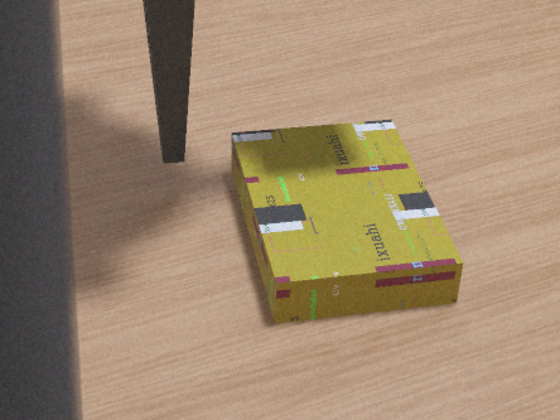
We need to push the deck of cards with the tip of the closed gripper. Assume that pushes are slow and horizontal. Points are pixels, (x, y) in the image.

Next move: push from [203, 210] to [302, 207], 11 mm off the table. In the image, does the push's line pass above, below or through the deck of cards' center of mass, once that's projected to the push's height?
Through it

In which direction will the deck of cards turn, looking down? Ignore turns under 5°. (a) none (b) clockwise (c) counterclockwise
a
